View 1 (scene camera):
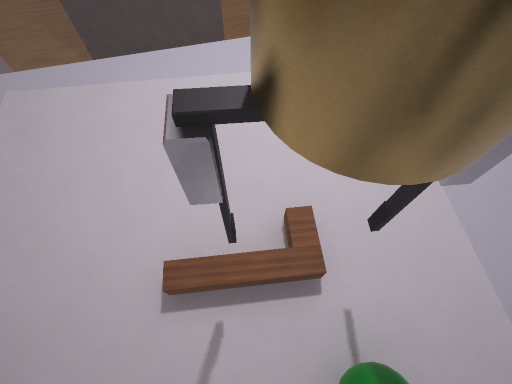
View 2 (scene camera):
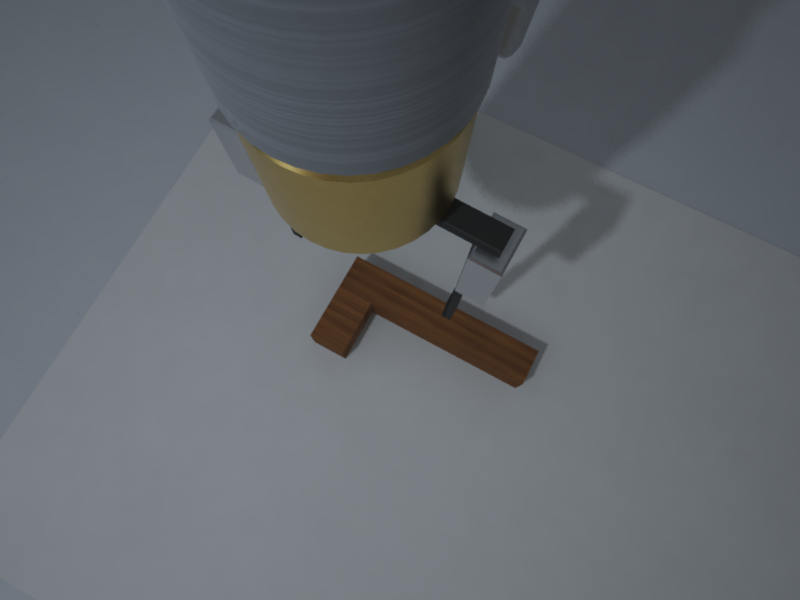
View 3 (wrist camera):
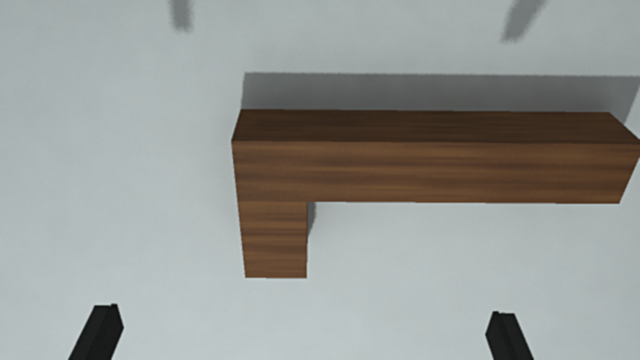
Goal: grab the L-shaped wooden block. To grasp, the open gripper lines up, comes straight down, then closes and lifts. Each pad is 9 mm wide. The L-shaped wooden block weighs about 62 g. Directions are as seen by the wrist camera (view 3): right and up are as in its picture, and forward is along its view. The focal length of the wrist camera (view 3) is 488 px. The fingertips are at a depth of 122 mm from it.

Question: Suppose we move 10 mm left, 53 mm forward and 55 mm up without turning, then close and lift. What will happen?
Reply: A finger hits the L-shaped wooden block on the way in.
